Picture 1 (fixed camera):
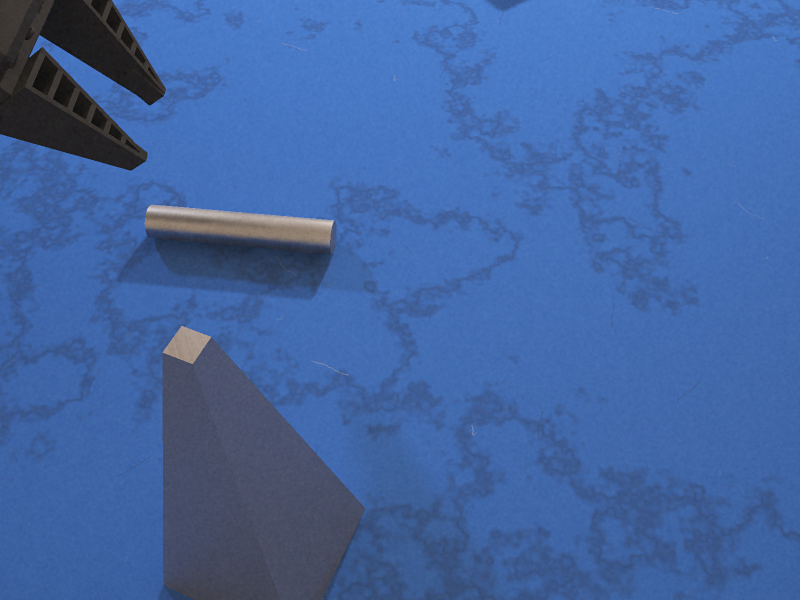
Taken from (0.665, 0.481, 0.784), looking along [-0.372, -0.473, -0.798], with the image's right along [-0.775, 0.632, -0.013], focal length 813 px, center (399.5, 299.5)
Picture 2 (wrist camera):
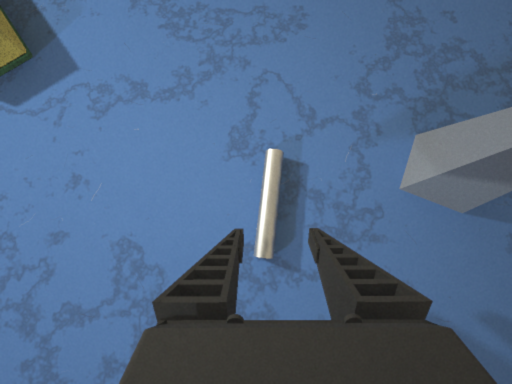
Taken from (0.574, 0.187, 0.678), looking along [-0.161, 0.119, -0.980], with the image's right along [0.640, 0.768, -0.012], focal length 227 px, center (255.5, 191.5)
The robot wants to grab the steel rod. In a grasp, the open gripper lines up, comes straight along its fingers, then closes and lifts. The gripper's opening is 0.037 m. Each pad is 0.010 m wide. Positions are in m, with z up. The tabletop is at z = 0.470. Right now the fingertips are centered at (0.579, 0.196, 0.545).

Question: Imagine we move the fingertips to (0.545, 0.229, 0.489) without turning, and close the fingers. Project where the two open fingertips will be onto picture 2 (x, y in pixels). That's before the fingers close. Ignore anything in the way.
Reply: (253, 179) and (296, 179)

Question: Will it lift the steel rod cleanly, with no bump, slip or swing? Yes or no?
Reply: No

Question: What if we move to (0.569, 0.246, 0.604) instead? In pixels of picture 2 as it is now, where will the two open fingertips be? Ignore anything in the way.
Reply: (324, 118) and (430, 116)

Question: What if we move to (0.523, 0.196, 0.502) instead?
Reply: (202, 181) and (248, 180)

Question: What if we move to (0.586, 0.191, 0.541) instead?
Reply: (245, 249) and (309, 248)

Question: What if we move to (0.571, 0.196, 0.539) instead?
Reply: (235, 224) and (296, 224)
